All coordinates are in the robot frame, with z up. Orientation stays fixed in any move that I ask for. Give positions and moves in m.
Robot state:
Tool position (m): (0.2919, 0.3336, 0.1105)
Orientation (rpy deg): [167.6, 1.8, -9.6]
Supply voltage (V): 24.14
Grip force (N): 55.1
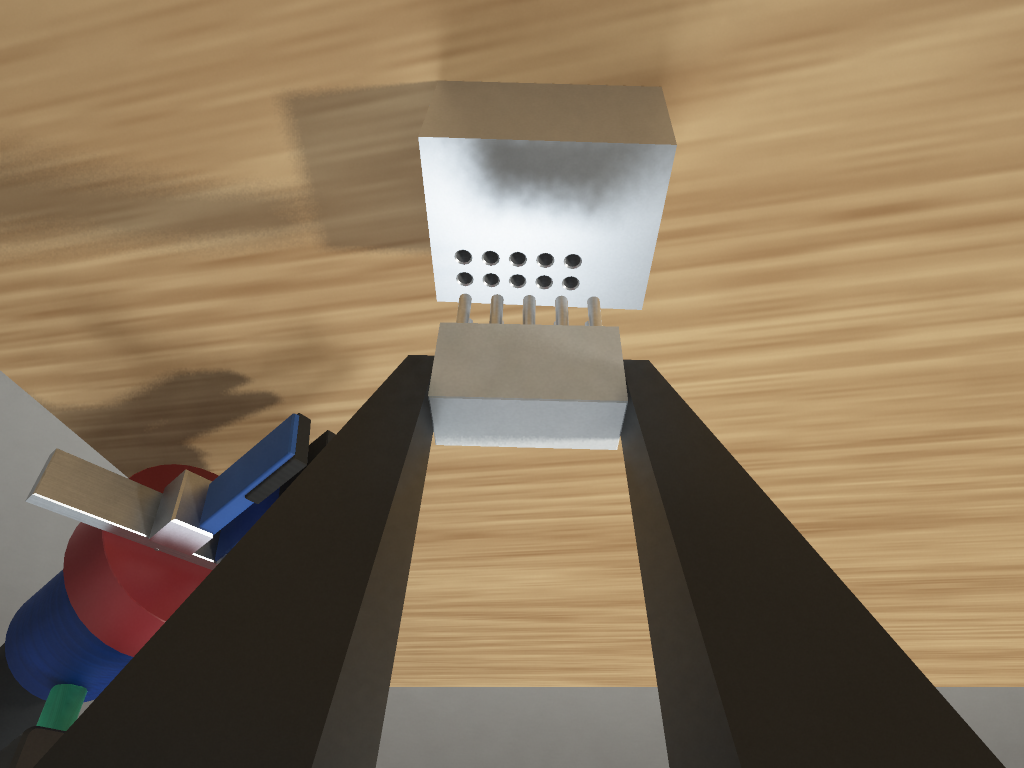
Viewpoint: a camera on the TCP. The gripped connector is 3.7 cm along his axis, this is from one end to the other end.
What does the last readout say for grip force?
55.1 N

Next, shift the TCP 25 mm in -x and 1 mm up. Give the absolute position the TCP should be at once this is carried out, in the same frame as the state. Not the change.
(0.2669, 0.3336, 0.1115)

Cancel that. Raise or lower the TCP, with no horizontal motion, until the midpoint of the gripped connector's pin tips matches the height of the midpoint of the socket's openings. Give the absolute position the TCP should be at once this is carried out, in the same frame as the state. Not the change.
(0.2919, 0.3336, 0.0825)
